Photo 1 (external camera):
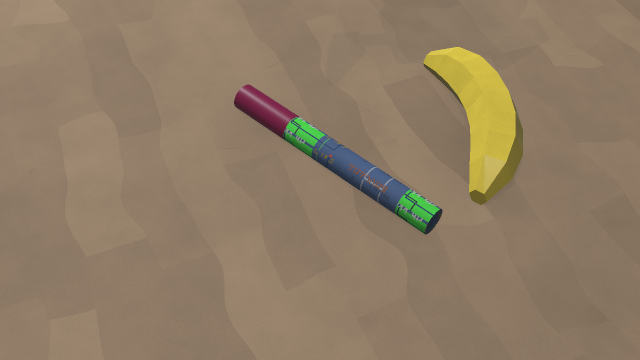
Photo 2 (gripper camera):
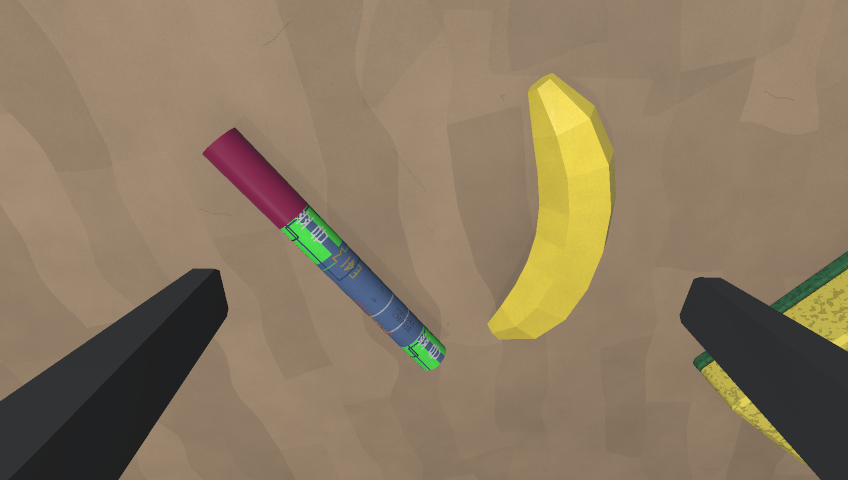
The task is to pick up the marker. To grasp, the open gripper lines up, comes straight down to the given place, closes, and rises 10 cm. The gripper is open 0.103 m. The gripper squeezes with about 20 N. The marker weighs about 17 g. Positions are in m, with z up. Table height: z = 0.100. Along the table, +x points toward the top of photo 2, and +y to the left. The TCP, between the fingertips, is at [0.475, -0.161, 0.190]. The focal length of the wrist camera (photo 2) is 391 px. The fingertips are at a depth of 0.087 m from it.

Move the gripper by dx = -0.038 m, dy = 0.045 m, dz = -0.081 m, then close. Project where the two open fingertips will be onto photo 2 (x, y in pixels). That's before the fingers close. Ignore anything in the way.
[223, 260] and [453, 264]

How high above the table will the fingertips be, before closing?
0.009 m

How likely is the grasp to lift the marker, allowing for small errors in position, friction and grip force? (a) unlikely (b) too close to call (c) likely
b

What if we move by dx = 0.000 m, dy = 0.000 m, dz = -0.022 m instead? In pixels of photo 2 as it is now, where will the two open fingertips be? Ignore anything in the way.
[260, 244] and [638, 251]

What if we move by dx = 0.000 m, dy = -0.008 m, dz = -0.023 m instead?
[290, 243] and [664, 250]

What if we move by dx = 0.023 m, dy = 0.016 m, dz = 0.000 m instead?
[112, 191] and [639, 203]
